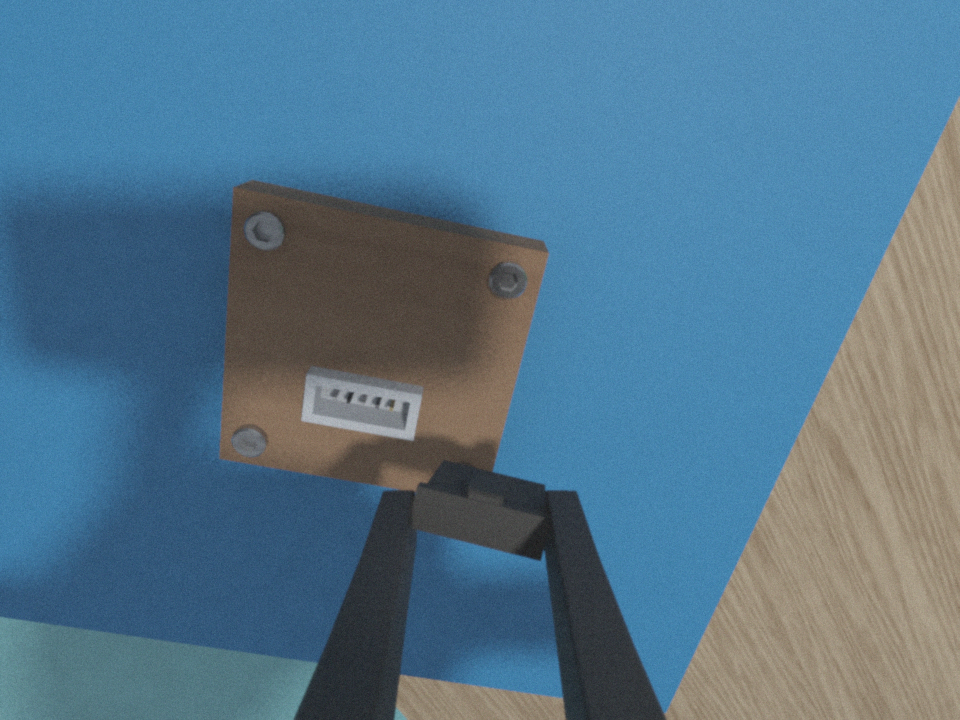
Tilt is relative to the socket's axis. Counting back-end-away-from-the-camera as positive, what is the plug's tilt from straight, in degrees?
-17.5 degrees
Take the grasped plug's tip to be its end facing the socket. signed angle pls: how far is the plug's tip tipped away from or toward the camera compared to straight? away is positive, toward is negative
+17.5°
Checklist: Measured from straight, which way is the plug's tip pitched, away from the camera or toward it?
The tip is pitched 17.5° away from the camera.
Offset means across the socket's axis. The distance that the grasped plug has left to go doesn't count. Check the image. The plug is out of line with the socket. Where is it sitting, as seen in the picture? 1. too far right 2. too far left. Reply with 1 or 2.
1
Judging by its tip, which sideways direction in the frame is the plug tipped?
Right
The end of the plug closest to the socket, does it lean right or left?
It leans right.
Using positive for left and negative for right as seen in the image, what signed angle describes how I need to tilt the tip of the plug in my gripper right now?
9.9°
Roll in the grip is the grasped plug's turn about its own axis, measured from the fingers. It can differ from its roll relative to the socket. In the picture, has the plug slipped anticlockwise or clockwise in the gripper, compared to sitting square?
clockwise
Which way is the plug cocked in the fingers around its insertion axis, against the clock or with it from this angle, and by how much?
With the clock, 12.2°
